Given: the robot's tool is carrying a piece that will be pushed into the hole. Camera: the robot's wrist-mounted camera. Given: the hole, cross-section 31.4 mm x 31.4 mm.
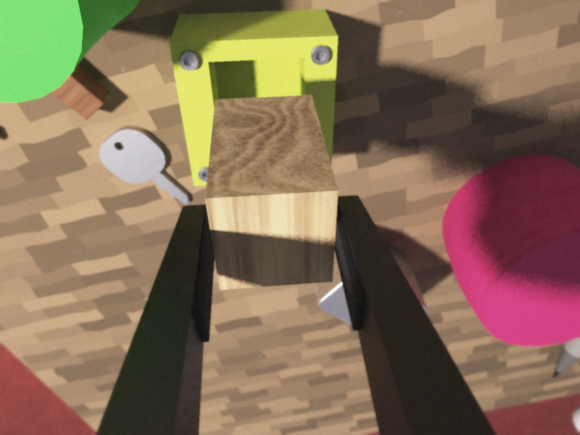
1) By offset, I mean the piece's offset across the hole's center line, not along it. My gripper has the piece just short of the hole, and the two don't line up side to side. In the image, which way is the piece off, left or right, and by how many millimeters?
Right, 1.3 mm
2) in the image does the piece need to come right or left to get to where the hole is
left
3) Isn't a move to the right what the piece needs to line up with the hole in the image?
No
